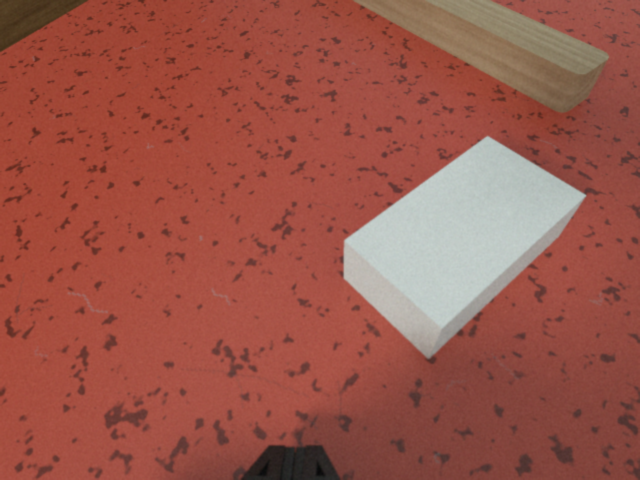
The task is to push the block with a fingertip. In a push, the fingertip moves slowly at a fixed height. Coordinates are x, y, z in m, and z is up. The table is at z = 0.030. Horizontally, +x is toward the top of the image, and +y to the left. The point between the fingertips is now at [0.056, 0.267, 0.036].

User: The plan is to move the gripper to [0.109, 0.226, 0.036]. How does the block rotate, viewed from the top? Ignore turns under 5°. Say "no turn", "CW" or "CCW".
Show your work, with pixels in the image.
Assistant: The push goes from [296, 465] to [439, 268].
In the image, it goes mostly up.
The center of mass is at [460, 238]. Projected to the push's height, it's at [457, 245].
The push's line passes through the center of mass.
Pushing up, through the center of mass, slides it with almost no turn.
Answer: no turn

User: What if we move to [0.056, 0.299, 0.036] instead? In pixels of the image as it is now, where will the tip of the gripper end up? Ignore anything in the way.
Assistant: [161, 466]
